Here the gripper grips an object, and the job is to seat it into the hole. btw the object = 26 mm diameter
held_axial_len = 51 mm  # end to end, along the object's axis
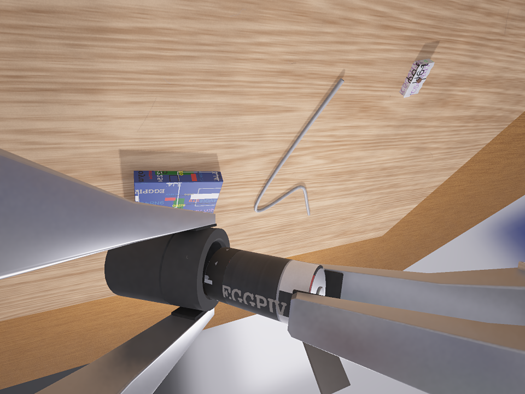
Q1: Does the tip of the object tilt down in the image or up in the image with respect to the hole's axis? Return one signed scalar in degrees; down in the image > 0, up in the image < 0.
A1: -5
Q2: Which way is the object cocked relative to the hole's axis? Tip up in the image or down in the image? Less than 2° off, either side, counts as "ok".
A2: Up
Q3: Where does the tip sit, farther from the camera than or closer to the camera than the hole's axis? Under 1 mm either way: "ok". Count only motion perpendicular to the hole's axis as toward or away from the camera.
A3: Closer
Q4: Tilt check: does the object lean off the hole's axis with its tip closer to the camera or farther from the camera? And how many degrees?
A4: 14° farther
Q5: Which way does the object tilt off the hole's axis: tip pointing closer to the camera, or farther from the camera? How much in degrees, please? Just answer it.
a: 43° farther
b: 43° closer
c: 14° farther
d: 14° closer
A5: c
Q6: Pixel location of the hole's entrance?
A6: [216, 268]
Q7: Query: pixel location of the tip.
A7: [221, 272]
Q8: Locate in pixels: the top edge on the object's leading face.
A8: [227, 247]
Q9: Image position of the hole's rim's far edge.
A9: [225, 269]
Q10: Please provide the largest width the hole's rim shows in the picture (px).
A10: 55
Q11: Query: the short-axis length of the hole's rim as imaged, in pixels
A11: 20
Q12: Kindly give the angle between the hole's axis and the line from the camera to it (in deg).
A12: 68
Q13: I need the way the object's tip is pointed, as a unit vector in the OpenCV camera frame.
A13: [-0.87, -0.05, 0.50]
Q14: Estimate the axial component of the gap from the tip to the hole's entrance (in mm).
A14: 3.9
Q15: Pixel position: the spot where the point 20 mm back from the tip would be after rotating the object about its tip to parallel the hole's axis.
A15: [259, 277]
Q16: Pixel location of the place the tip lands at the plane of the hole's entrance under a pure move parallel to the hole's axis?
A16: [214, 271]
